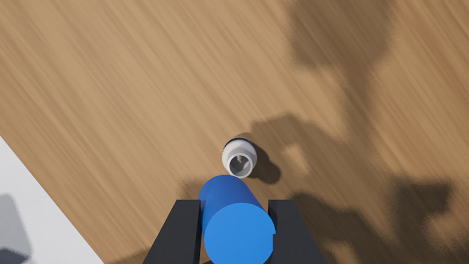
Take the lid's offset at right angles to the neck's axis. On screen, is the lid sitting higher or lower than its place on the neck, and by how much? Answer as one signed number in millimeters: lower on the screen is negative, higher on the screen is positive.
-2.4 mm

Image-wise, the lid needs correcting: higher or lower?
Higher

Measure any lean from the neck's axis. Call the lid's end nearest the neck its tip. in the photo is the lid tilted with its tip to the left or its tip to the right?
left

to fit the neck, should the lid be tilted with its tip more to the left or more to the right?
right

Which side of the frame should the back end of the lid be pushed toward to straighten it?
Left

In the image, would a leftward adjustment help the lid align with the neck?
No

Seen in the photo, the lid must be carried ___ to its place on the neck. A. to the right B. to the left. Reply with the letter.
A
